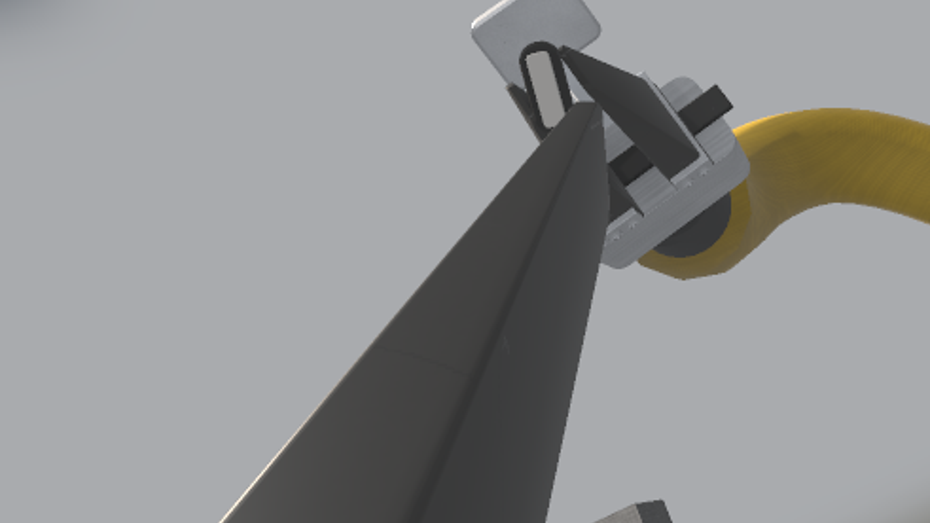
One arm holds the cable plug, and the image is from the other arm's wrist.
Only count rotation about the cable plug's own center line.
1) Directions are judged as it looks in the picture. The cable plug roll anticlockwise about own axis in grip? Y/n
No
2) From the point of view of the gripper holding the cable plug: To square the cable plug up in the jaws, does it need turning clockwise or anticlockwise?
Clockwise
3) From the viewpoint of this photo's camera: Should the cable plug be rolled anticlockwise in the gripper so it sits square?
Yes
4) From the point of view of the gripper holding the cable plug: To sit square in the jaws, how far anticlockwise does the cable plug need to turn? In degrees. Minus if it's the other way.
-22
